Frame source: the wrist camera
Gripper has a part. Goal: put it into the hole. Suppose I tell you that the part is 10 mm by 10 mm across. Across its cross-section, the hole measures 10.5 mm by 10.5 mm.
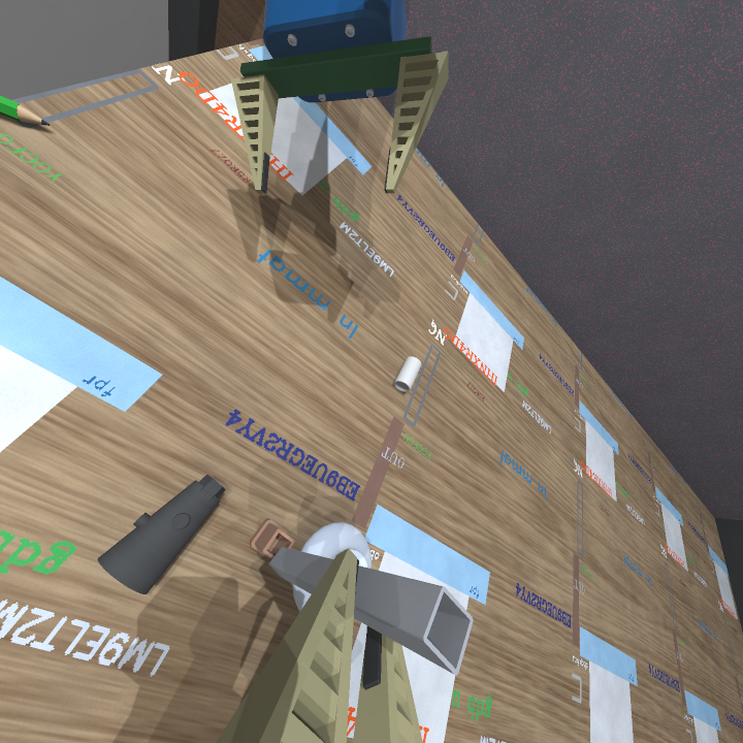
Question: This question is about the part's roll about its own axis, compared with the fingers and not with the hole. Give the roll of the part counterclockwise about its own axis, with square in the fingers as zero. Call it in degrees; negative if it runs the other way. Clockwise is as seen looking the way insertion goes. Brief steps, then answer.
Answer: Across its tip, its midline runs from (274, 571) to (289, 552)
Square in the fingers, that would run from (274, 571) to (288, 552)
So it's rolled about 1° clockwise
Final answer: -1
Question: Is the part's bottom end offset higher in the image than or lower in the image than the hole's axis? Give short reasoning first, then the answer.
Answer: Tip at (282, 561), hole at (279, 546)
Gap along the axis ≈ 20.3 mm
Pushed straight in, it lands at (271, 552)
Its miss has a component of 4.8 px down in the image
Scale that way ≈ 1.94 px/mm
Offset = 4.8 / 1.94 = 2.5 mm
Final answer: lower
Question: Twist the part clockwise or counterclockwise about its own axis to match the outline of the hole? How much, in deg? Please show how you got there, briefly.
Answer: Across its tip, its midline runs from (274, 571) to (289, 552)
Matched to the hole, that would run from (275, 571) to (287, 551)
So it's rolled about 9° clockwise
Final answer: 9° counterclockwise
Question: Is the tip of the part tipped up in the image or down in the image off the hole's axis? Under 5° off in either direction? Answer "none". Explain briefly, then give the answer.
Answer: Tip at (282, 561)
50 mm back along its center line: (315, 575)
If it were straight, that would be at (320, 596)
The difference has a component of 22.5 px up in the image
At about 3.02 px/mm, that's 22.5 / 3.02 = 7.5 mm
Its rear end leans asin(7.5 / 50) = 9° that way, so its tip points down in the image
Final answer: down
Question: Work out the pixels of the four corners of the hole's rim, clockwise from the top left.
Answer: (278, 532), (291, 542), (280, 560), (266, 550)
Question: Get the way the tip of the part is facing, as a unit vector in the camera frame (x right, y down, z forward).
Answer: [-0.51, 0.41, 0.76]
